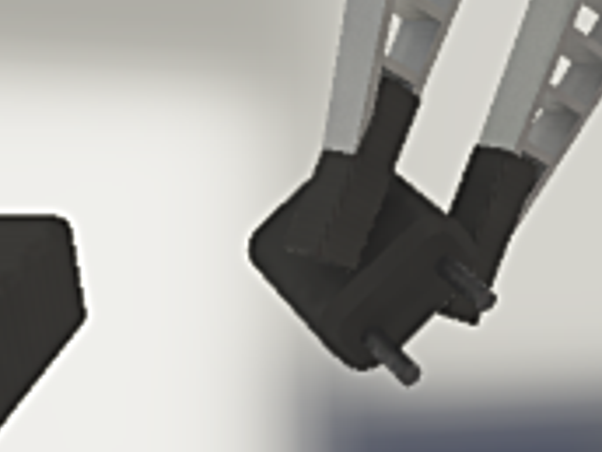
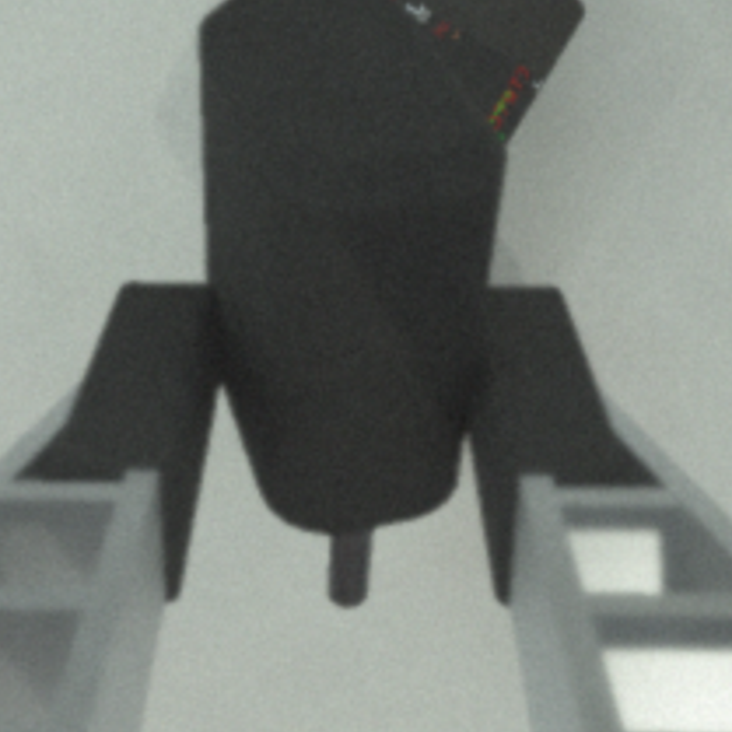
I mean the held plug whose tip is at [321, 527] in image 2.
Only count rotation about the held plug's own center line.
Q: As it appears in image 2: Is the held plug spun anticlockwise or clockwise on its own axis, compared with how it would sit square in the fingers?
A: anticlockwise
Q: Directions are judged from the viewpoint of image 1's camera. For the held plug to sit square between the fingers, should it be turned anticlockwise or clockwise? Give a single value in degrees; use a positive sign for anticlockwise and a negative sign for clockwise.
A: 18
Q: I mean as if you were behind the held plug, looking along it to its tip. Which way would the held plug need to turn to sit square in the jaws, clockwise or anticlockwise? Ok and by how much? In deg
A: clockwise, 18 degrees
